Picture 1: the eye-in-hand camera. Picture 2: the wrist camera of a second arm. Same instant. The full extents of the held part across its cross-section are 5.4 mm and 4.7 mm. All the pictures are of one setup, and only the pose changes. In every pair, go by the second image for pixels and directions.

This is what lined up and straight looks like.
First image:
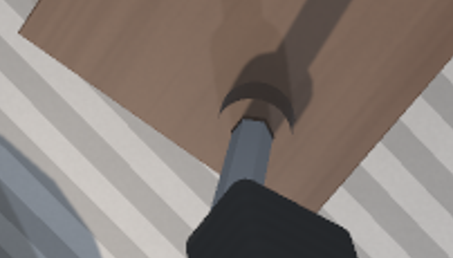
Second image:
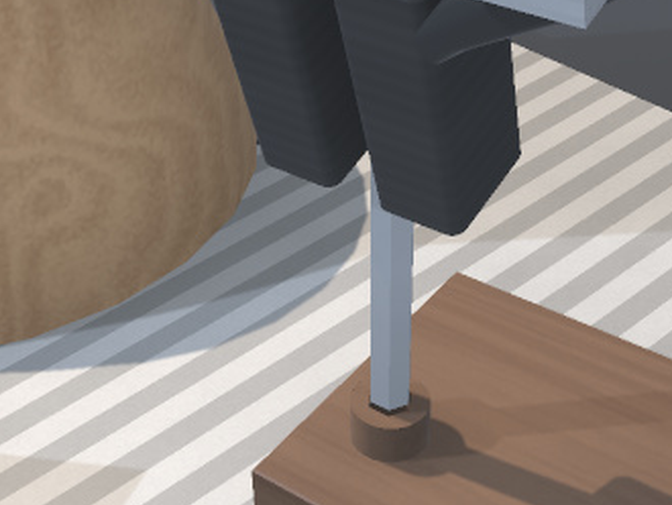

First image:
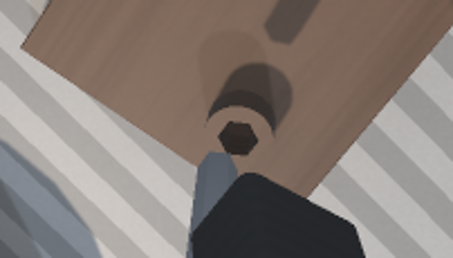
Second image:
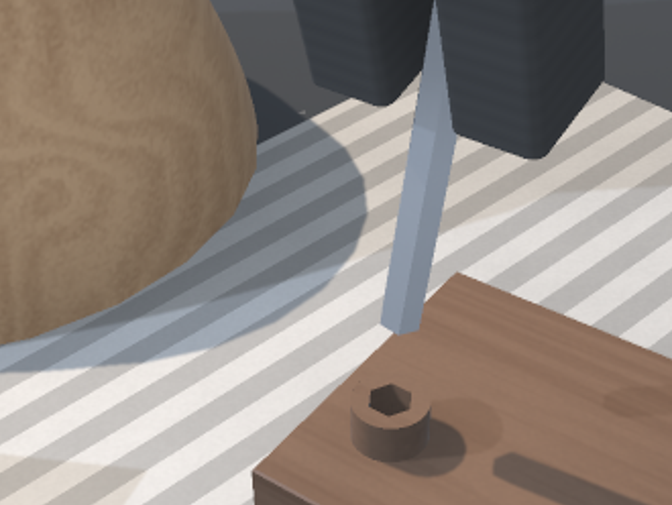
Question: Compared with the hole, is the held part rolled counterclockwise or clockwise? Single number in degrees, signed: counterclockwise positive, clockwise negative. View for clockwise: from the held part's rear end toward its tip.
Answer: -1
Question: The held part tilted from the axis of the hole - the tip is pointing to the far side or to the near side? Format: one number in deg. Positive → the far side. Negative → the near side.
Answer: 5
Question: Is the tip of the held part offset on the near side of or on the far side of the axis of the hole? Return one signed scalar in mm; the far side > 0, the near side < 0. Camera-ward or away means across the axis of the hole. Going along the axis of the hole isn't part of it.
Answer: 1.6
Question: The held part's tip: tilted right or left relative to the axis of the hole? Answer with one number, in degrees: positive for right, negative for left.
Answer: -7
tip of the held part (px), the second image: [399, 321]
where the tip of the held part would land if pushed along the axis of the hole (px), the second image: [398, 391]
